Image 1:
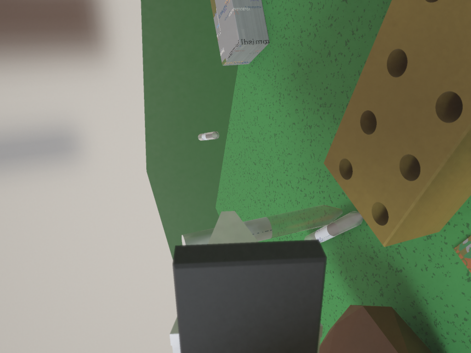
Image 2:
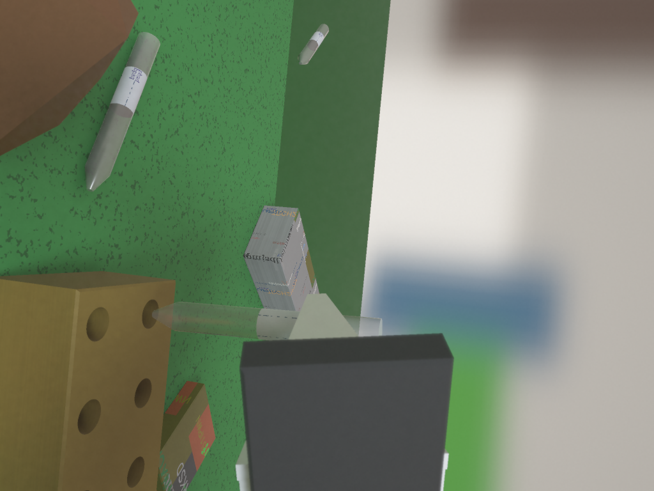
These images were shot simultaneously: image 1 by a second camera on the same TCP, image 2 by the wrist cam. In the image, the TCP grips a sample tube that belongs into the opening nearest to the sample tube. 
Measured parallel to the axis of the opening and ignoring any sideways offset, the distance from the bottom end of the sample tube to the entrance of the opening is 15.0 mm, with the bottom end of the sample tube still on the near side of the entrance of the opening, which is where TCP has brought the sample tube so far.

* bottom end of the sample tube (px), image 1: (341, 211)
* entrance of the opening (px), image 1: (379, 213)
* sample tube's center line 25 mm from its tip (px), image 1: (295, 221)
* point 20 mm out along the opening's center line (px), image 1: (345, 222)
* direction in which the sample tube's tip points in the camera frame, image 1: [0.94, -0.17, 0.29]
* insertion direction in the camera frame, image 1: [0.93, -0.16, 0.34]
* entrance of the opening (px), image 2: (98, 324)
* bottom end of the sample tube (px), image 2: (153, 314)
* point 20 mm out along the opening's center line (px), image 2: (150, 332)
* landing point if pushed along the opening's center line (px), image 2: (116, 308)
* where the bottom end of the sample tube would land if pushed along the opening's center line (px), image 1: (366, 205)
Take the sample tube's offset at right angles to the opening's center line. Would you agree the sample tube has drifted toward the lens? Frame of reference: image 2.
No
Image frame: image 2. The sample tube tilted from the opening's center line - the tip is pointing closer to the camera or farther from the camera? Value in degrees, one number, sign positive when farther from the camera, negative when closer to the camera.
-1
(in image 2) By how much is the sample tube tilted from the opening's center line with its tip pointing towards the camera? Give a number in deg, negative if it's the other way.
1
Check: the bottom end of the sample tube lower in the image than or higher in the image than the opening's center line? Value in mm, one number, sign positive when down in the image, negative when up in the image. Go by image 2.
-6.1
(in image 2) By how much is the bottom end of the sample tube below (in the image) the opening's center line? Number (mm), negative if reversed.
-6.1
